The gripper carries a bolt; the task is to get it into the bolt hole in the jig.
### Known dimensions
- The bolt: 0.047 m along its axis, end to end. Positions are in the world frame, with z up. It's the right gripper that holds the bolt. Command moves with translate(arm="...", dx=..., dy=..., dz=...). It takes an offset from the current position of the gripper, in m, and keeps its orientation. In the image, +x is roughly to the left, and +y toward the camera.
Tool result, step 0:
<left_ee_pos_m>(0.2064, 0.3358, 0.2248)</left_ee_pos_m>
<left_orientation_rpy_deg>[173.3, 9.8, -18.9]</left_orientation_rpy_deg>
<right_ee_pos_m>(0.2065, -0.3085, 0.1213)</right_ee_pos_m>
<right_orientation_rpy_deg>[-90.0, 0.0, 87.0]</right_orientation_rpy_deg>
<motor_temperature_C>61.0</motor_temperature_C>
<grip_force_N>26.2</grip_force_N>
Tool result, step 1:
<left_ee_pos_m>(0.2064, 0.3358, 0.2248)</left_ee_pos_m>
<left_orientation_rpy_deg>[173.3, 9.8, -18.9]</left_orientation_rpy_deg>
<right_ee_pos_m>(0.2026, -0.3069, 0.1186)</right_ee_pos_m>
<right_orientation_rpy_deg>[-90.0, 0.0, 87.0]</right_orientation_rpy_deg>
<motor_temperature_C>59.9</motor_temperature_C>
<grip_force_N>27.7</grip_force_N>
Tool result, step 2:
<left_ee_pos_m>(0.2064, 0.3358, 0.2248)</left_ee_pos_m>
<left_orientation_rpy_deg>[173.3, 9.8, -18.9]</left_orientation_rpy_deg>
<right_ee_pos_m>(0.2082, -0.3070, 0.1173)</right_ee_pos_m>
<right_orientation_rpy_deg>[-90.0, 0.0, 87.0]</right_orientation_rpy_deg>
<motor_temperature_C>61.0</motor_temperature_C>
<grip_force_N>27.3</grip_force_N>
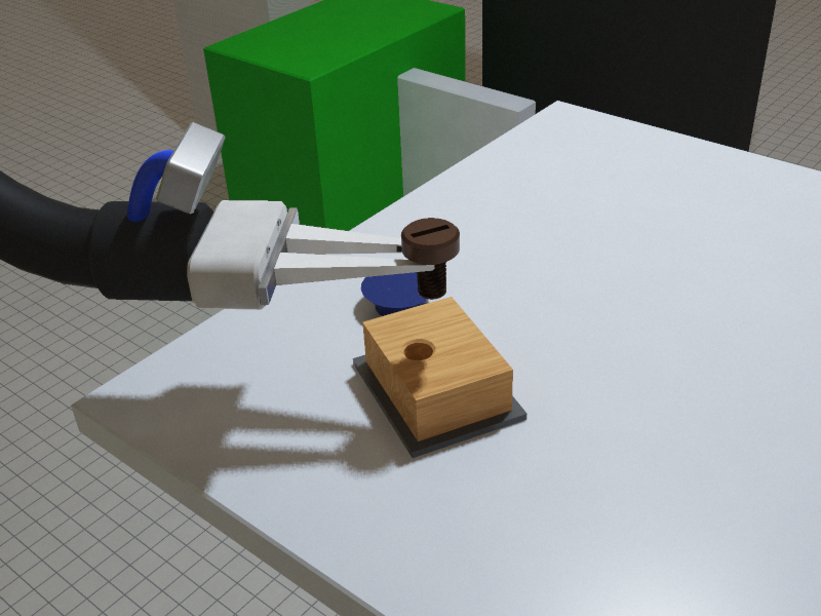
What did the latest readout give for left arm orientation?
[173.3, 9.8, -18.9]

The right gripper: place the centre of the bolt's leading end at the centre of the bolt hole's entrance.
translate(arm="right", dx=0.0109, dy=0.0029, dz=-0.0469)

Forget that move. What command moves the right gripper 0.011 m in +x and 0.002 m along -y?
translate(arm="right", dx=0.0110, dy=-0.0020, dz=0.0000)

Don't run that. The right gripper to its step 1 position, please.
translate(arm="right", dx=-0.0056, dy=0.0001, dz=0.0013)
